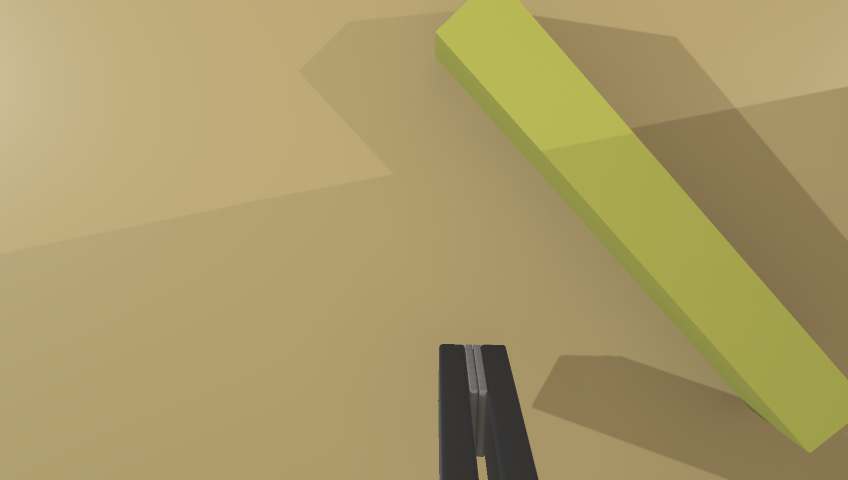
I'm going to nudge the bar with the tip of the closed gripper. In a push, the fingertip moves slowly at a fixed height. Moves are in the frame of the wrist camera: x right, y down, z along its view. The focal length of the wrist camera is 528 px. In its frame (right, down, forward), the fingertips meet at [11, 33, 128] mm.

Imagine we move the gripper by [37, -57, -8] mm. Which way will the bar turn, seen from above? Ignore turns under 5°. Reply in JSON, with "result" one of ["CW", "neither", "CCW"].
{"result": "CW"}
